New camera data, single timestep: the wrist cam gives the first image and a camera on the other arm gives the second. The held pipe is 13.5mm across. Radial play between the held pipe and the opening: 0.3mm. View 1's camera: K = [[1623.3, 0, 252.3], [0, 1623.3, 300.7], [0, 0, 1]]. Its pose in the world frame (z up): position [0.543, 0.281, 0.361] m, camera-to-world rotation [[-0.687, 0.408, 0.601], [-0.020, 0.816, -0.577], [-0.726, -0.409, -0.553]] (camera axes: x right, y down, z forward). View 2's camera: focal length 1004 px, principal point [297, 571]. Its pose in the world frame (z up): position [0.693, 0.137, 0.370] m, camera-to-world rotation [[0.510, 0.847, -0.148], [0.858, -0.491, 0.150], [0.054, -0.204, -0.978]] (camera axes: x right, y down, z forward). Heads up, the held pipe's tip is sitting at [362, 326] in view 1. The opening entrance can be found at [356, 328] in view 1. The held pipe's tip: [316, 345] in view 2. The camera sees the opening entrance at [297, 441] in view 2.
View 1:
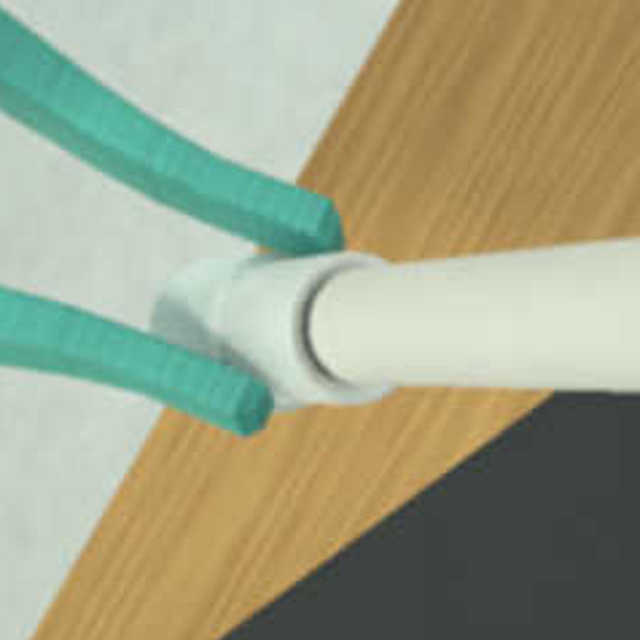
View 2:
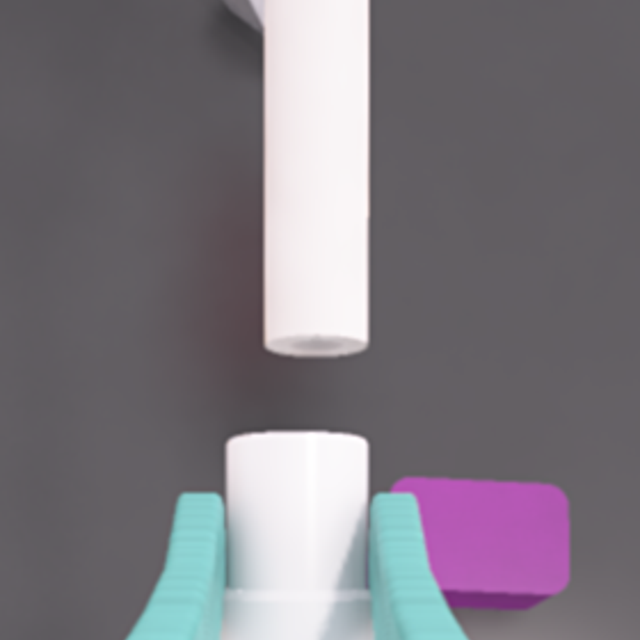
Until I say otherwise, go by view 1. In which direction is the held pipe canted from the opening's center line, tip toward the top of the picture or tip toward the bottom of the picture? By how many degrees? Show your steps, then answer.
Tip at [362, 326]
30 mm back along its center line: [505, 320]
If it were straight, that would be at [505, 320]
The difference has a component of 0.0 px toward the top of the picture
At about 10.05 px/mm, that's 0.0 / 10.05 = 0.0 mm
Its tail end leans asin(0.0 / 30) = 0° that way
So: 0 degrees
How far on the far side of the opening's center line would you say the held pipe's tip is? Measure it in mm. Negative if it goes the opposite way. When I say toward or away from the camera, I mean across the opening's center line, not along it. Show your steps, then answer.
View 1: tip at [362, 326], opening at [356, 328]
View 2: tip at [316, 345], opening at [297, 441]
Let g be the gap along the axis, d the offset away from view 1's camera, and s the offset downward in view 1
s ≈ -0.2 mm
In view 1 it looks 0.7 mm out along the axis: 0.47 g + 0.88 d = 0.7
In view 2 it looks 12.6 mm out along the axis: 0.99 g - 0.1 d - 0.06 s = 12.6
Solving: g = 12.1 mm, d = -5.7 mm
So: -5.7
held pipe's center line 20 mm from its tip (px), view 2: [316, 194]
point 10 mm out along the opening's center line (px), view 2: [297, 368]
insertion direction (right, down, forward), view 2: [0.00, 1.00, 0.01]
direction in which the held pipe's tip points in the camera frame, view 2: [0.00, 1.00, 0.01]
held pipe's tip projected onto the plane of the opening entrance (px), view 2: [316, 436]
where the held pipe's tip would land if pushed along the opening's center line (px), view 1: [315, 328]
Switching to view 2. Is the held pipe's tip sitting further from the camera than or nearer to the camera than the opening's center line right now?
nearer
